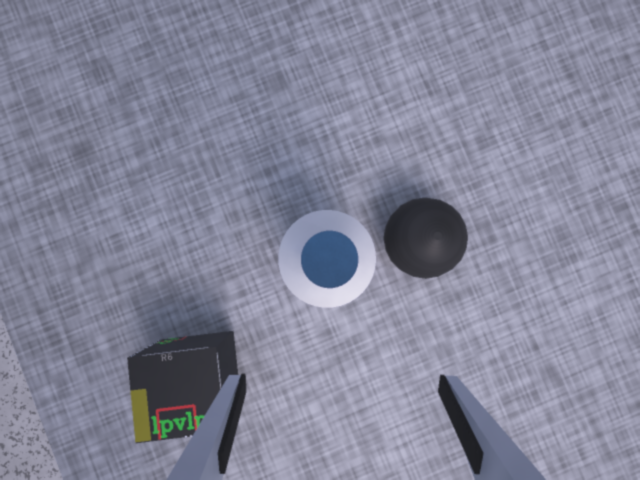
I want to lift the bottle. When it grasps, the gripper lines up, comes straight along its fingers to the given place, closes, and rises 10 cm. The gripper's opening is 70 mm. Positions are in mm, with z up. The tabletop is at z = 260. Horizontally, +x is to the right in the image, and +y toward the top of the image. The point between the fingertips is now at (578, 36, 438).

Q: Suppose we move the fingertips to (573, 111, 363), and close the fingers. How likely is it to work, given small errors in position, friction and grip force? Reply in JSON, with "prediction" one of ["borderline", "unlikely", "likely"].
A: {"prediction": "unlikely"}

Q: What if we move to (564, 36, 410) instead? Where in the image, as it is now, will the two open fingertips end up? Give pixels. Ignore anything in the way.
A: (225, 360) and (384, 360)

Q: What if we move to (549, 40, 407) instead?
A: (193, 348) and (350, 349)

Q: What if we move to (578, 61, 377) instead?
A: (268, 294) and (400, 294)
